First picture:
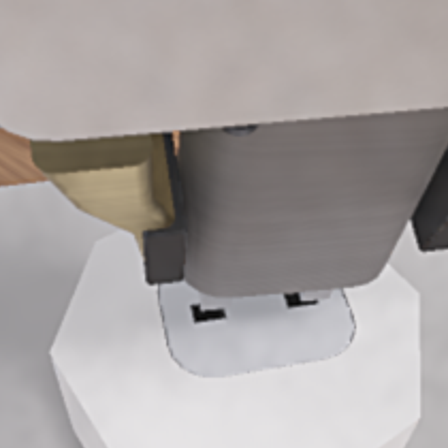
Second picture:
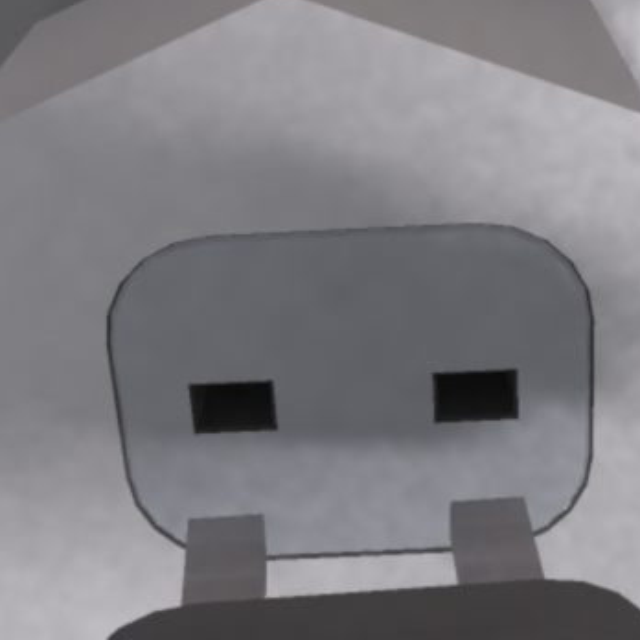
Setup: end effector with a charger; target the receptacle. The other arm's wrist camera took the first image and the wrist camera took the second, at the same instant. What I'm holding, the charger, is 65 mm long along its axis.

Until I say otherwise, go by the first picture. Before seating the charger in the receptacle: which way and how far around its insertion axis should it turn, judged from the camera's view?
counterclockwise 2°
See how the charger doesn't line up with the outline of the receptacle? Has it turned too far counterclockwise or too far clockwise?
clockwise
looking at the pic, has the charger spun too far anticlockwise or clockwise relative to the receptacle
clockwise
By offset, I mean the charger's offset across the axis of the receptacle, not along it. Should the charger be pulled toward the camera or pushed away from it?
pushed
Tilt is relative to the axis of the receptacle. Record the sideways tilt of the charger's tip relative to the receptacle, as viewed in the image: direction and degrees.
Left, 5°
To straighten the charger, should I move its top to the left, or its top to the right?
Top to the left
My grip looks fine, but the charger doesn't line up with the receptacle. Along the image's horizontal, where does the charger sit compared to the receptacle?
To the right of it.
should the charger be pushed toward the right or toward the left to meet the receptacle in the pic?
toward the left
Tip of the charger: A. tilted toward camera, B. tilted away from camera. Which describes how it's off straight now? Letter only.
B
